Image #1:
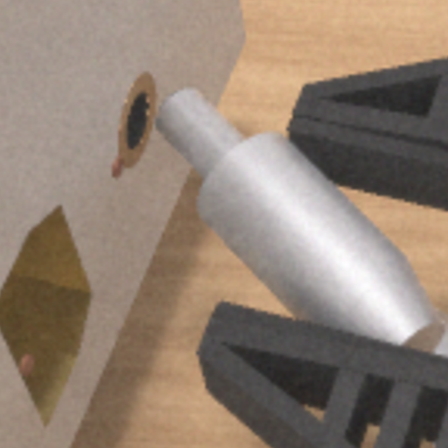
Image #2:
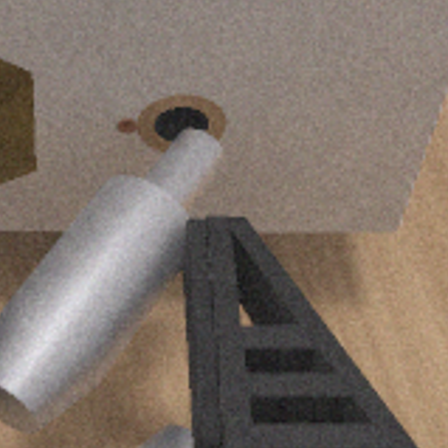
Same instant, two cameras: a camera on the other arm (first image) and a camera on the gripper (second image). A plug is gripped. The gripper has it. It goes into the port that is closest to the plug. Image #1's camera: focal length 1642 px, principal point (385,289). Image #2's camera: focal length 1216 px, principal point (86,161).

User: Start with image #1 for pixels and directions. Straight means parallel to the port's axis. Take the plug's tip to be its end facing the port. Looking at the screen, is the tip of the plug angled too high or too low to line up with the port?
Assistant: Too high
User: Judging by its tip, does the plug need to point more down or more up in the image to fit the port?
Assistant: down
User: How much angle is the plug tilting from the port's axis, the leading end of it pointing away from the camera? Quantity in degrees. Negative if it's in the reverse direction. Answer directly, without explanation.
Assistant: 19
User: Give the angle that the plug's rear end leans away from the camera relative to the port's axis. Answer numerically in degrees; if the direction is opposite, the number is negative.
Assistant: -19
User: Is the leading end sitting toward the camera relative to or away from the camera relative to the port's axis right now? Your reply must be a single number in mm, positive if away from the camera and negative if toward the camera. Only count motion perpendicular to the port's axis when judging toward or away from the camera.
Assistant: 1
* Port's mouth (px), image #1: (137,120)
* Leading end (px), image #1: (173,106)
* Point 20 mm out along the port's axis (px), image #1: (337,166)
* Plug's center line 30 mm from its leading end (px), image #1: (375,313)
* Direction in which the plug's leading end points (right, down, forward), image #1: [-0.65, -0.65, 0.39]
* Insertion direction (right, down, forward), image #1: [-0.96, -0.23, 0.17]
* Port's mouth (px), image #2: (181,124)
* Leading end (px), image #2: (205,144)
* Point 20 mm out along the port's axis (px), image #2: (192,286)
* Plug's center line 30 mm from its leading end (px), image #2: (38,362)
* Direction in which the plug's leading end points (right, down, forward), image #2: [0.55, -0.65, 0.52]
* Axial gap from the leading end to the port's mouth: 3 mm
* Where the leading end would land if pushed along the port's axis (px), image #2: (203,122)
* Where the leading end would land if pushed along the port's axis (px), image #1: (145,99)
